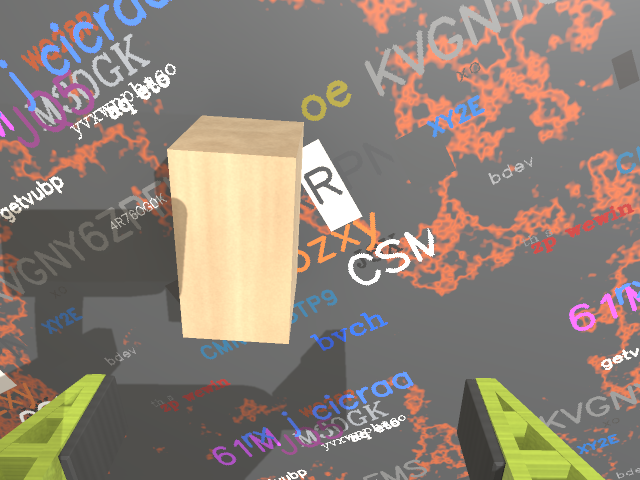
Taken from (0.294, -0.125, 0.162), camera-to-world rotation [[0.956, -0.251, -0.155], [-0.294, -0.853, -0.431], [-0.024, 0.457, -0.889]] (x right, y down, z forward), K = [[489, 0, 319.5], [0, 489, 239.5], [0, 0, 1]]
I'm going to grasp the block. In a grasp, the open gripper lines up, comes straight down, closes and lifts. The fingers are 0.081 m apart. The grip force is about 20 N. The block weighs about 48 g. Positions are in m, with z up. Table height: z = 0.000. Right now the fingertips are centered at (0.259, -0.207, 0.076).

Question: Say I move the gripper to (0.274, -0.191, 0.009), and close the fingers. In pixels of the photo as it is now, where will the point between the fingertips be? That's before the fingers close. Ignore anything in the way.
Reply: (330, 213)

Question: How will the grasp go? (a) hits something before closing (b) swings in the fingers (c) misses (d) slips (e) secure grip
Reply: a

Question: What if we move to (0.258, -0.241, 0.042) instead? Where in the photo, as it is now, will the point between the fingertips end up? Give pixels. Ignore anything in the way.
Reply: (325, 400)

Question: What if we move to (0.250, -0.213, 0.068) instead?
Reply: (267, 404)

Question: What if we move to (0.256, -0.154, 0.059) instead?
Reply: (203, 180)

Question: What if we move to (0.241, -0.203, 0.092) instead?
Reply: (192, 467)
